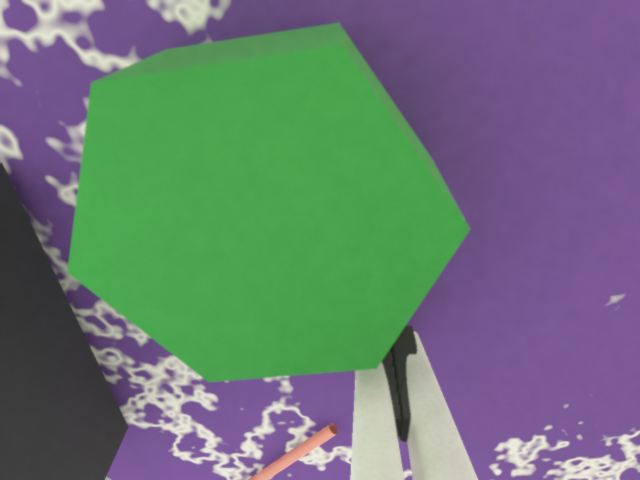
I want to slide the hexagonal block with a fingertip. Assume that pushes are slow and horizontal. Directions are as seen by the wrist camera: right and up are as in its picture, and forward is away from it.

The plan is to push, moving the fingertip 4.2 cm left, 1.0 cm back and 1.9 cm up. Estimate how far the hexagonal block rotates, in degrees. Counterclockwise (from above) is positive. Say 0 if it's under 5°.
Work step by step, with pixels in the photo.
The push goes from (386, 336) to (232, 270).
In the photo, it goes mostly left.
The center of mass is at (271, 209). Projected to the push's height, it's at (277, 186).
The push's line passes below the center of mass.
Pushing left, below the center of mass, turns it clockwise.
Answer: -20
